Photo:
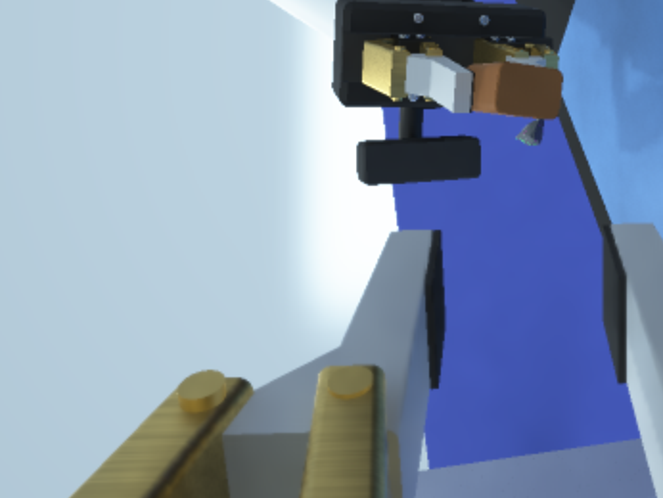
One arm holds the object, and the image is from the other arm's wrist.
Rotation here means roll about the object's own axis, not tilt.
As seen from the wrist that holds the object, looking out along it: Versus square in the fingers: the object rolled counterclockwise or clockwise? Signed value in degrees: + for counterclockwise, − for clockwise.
+7
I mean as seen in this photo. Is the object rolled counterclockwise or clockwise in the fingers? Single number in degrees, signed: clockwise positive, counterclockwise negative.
+7
